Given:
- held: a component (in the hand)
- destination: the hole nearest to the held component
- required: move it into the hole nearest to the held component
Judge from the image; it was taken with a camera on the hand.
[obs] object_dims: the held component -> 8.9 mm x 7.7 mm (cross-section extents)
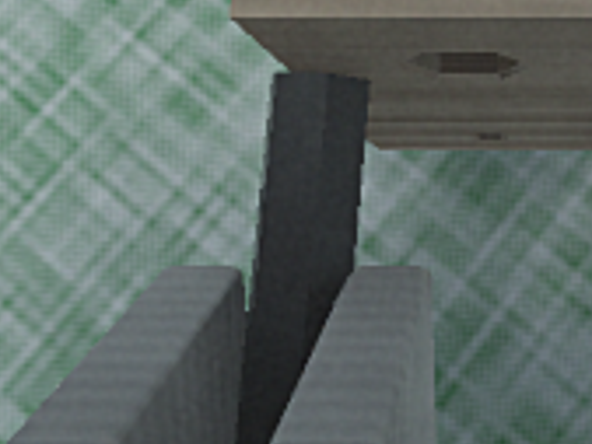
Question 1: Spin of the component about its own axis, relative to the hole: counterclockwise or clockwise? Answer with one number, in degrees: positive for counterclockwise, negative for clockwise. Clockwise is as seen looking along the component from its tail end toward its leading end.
9
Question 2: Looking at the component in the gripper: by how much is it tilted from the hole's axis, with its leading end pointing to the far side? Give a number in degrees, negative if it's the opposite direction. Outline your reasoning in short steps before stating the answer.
If it were straight, the component would be seen about 78° from end-on
It's seen about 84° from end-on
Its tail end leans 84 - 78 = 6° to the far side, so its leading end points to the near side
Answer: -6
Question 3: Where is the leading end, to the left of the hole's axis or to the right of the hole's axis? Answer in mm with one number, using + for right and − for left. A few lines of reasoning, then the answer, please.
Leading end at [320, 78], hole at [464, 66]
Gap along the axis ≈ 0.6 mm
Pushed straight in, it lands at [320, 71]
Its miss has a component of 142.9 px left
Scale that way ≈ 12.06 px/mm
Offset = 142.9 / 12.06 = 11.8 mm
Answer: -11.8
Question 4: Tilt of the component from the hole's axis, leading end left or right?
right
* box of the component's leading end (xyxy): [271, 71, 369, 84]
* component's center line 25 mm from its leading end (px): [292, 383]
